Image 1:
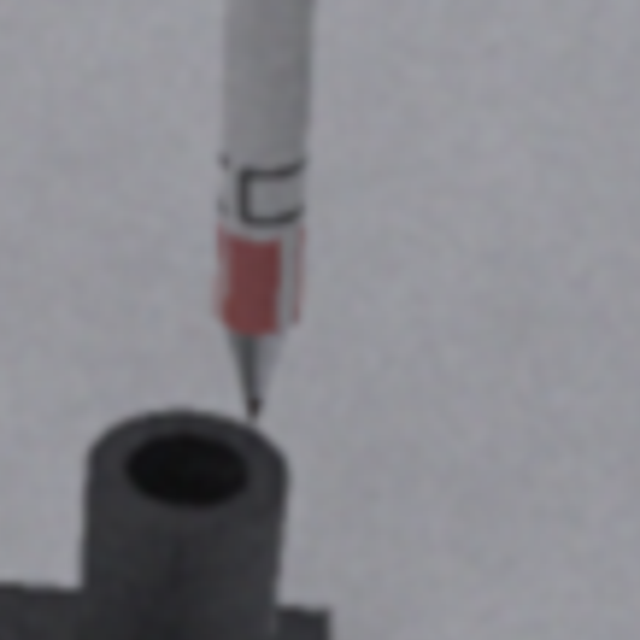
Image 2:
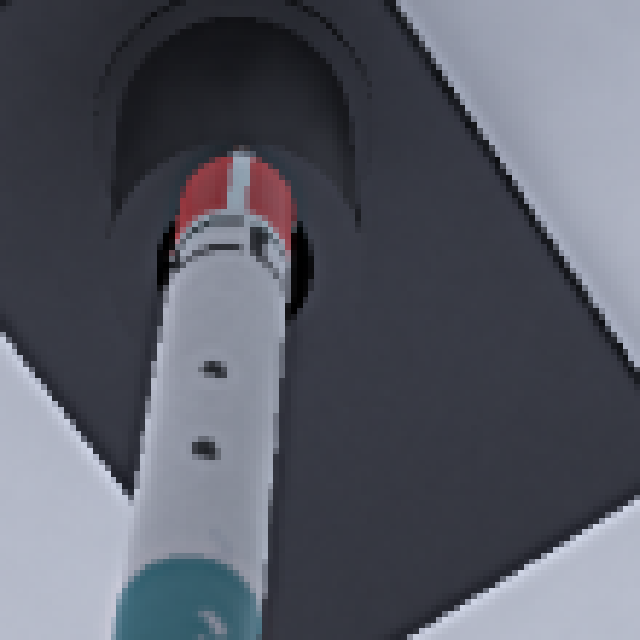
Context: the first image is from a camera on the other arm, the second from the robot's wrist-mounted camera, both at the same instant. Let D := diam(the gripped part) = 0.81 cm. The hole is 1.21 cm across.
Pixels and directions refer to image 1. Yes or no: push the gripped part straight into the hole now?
No. Tilt the gripped part's tail end 3° to the right, pivoting on its leading end. Move the gripped part 5.9 mm to the left and 7.5 mm toward the viewer. Then push it straight in.
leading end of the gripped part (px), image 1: [253, 419]
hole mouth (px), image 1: [187, 470]
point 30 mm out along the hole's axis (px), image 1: [208, 203]
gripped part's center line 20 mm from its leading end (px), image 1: [260, 244]
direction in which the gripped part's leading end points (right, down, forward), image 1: [0.01, 0.80, 0.60]
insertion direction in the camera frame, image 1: [-0.04, 0.79, 0.61]
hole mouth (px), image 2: [234, 268]
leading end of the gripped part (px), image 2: [244, 150]
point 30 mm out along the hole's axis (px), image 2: [236, 428]
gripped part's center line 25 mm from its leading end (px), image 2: [228, 278]
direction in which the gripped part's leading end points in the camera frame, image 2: [0.07, -0.58, 0.81]
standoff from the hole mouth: 1.1 mm
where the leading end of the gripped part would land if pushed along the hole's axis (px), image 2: [243, 145]
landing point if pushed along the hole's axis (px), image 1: [252, 428]
